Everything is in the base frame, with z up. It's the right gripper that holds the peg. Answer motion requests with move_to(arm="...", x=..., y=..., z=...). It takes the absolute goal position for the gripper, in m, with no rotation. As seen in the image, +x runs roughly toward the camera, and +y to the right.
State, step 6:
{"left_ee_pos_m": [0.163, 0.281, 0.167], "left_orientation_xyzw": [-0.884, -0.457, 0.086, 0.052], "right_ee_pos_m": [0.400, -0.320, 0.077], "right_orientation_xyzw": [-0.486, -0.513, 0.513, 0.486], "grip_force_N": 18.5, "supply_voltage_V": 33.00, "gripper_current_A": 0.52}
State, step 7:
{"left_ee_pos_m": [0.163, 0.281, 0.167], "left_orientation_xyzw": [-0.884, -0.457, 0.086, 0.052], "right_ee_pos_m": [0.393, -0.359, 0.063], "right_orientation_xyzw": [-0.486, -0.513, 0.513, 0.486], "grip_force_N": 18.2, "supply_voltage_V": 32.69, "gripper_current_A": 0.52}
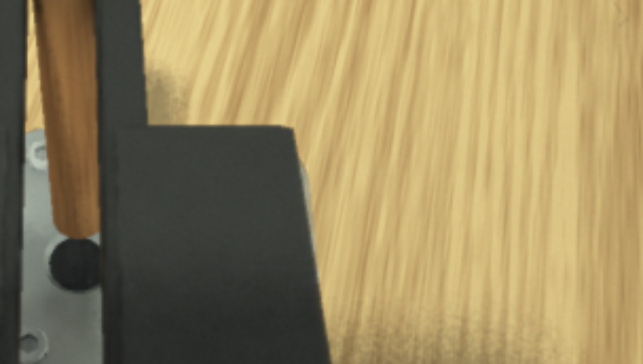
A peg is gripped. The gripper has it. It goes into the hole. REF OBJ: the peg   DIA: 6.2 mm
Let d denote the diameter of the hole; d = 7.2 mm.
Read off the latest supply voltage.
32.69 V
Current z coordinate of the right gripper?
0.063 m
